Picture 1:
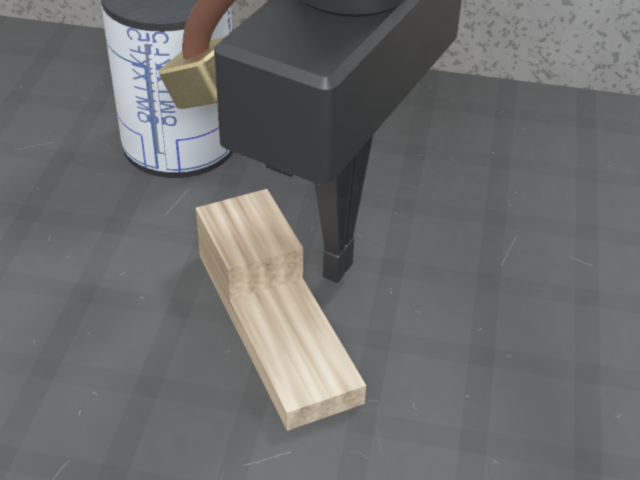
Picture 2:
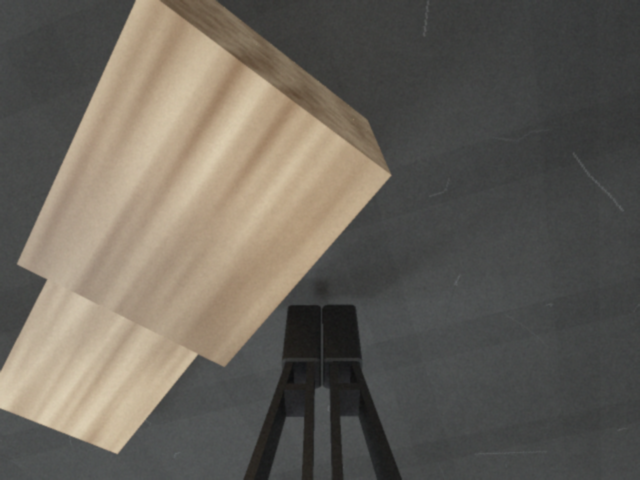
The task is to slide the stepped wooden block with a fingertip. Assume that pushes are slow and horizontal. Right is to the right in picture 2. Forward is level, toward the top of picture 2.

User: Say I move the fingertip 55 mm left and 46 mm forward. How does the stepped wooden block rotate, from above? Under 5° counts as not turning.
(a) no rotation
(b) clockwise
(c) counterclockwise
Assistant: c

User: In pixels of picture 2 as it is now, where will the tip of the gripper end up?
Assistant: (77, 158)

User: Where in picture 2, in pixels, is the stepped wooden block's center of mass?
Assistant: (170, 252)

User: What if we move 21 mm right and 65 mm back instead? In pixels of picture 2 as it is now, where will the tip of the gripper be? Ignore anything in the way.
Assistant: (381, 461)

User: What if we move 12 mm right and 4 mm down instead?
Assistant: (362, 309)
